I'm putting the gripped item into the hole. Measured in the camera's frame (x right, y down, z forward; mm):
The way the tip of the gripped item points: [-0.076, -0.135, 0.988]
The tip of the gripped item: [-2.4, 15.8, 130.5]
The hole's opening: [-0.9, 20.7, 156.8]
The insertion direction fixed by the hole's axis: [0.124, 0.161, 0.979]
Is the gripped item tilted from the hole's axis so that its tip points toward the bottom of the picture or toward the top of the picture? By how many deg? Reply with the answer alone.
Up, 17°

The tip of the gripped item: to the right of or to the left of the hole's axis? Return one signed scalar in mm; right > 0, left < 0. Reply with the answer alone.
2

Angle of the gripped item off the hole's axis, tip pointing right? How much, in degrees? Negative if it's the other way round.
-11

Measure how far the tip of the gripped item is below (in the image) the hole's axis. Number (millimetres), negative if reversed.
-1
